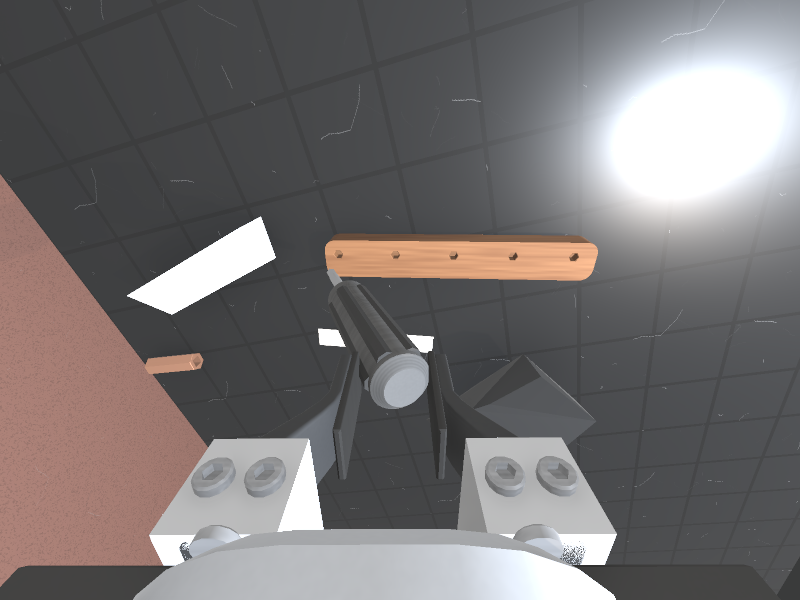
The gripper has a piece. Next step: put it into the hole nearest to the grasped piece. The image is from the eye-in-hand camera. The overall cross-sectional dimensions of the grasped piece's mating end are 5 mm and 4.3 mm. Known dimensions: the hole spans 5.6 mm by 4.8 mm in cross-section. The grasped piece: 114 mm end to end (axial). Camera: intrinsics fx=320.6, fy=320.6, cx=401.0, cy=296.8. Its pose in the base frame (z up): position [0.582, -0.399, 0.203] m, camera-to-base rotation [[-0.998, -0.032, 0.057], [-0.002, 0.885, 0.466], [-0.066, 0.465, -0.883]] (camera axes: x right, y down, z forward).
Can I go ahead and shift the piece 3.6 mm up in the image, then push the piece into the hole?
Not yet. Tilt the piece's tail end 25° left and 5° down in the image, pivoting on its tip. Twist it 11° counterclockwise, as seen from its tail end. Then make that move, and slide it straight in.
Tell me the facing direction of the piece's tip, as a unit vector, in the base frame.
[0.43, 0.09, -0.90]
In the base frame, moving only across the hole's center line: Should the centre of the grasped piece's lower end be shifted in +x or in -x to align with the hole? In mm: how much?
0.3 mm +x
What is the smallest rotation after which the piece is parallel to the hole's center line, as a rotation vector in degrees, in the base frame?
[-6, 25, 0]
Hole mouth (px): [338, 254]
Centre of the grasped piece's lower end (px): [330, 272]
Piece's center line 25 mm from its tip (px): [339, 285]
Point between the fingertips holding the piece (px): [393, 371]
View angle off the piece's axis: 19°
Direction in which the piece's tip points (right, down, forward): [-0.37, -0.35, 0.86]
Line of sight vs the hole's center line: 25°
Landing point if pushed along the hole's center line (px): [339, 259]
